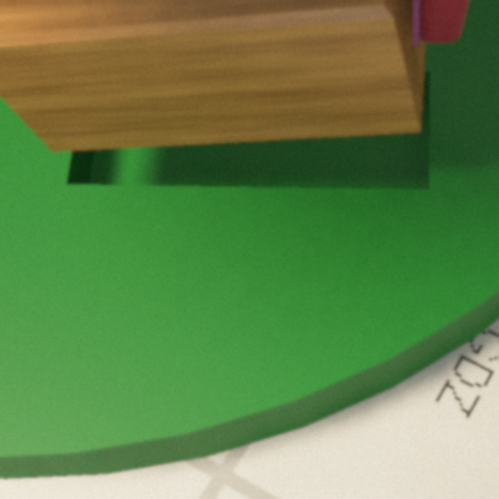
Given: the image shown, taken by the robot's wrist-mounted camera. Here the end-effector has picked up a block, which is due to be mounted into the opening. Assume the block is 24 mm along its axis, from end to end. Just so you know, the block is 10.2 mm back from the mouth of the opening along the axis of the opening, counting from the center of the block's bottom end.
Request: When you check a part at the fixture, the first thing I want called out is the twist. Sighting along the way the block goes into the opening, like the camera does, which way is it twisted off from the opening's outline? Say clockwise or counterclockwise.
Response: clockwise
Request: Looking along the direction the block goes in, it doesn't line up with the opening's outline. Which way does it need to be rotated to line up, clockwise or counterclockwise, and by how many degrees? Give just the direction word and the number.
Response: counterclockwise 2
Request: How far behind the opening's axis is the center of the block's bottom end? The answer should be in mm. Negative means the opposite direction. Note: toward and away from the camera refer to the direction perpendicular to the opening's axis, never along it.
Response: -0.2
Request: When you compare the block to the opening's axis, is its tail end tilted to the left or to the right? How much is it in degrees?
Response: Left, 8°
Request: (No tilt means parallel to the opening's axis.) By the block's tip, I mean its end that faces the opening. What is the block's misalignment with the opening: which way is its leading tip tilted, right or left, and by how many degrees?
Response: Right, 8 degrees
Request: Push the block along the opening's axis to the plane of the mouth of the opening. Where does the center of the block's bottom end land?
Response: (252,127)
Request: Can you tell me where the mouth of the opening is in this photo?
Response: (252,126)
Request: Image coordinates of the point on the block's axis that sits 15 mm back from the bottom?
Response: (201,11)
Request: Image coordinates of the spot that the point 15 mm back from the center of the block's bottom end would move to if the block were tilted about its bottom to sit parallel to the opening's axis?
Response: (218,11)
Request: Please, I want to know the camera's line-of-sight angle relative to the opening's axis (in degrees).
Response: 36°
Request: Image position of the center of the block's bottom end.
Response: (240,85)
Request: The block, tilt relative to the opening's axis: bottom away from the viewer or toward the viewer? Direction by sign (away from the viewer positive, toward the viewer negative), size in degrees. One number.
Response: -3
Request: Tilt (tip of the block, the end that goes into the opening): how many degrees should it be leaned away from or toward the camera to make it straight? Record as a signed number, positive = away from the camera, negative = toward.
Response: 3°
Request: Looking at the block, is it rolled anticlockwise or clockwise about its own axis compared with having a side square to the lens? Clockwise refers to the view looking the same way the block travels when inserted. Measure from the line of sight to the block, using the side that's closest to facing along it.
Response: Clockwise
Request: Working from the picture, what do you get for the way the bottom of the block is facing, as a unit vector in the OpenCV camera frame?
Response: [0.15, 0.33, 0.93]
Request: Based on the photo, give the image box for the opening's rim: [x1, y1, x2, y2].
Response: [66, 66, 430, 189]
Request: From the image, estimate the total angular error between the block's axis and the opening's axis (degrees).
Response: 9°
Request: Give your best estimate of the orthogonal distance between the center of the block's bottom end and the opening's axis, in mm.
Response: 0.2 mm
